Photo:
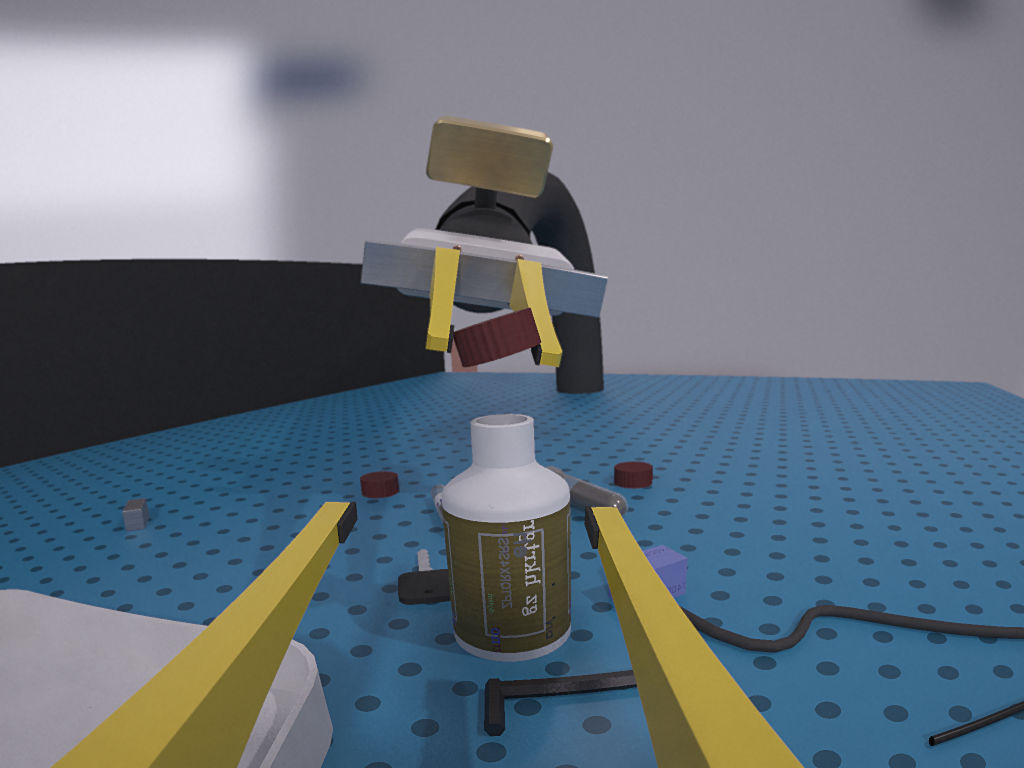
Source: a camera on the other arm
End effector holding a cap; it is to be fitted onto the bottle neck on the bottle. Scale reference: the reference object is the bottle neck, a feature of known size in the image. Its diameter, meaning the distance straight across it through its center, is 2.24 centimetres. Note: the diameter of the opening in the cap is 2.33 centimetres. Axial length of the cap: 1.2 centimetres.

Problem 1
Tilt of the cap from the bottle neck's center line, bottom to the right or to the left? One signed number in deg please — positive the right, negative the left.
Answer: 15
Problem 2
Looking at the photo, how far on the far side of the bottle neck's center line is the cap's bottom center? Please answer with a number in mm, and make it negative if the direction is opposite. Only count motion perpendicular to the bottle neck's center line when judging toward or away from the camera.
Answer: -6
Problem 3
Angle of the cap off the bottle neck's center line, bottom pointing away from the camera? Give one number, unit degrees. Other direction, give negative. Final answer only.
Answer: 1
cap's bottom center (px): [501, 354]
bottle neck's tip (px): [501, 419]
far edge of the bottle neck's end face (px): [501, 414]
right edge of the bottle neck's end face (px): [532, 418]
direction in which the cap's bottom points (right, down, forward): [0.30, 0.94, 0.16]
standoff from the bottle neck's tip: 24 mm
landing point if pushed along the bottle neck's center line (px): [505, 422]
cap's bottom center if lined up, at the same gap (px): [498, 353]
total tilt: 15°
